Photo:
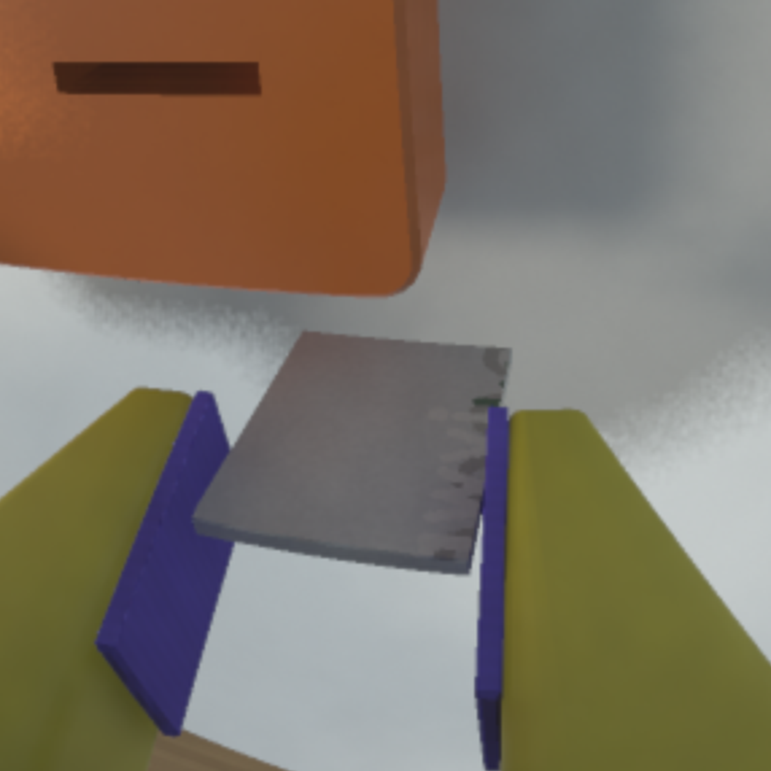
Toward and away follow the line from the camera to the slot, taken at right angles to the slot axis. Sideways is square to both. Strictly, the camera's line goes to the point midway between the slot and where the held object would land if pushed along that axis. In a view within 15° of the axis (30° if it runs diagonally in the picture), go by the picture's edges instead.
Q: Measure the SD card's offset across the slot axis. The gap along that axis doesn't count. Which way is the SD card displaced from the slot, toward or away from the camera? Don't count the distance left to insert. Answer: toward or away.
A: away
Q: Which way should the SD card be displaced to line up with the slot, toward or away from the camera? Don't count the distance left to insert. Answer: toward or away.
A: toward
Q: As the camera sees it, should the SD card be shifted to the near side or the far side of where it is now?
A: the near side
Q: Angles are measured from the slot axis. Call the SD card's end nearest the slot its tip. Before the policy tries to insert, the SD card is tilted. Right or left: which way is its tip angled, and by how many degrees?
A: Right, 5 degrees
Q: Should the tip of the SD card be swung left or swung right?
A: It should be swung left.
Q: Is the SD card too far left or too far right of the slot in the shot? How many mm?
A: Right, 39.4 mm
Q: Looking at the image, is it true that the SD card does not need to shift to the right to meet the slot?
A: Yes
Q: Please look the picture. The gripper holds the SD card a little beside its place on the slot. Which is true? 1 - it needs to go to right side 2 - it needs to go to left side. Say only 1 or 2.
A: 2
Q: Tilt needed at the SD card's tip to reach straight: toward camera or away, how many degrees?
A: Toward, 2°
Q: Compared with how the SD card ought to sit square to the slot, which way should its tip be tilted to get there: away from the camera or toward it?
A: Toward it
